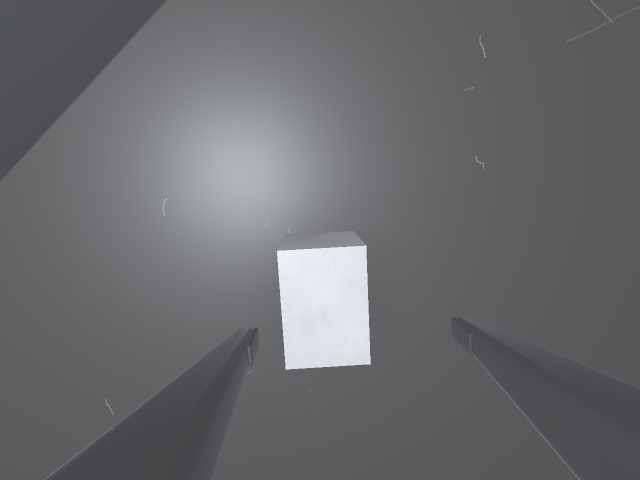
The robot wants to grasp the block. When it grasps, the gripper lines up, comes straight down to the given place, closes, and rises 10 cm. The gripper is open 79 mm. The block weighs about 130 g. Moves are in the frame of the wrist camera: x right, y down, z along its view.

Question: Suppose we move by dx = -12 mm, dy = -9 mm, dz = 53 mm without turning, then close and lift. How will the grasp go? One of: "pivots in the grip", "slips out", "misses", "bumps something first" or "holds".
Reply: holds
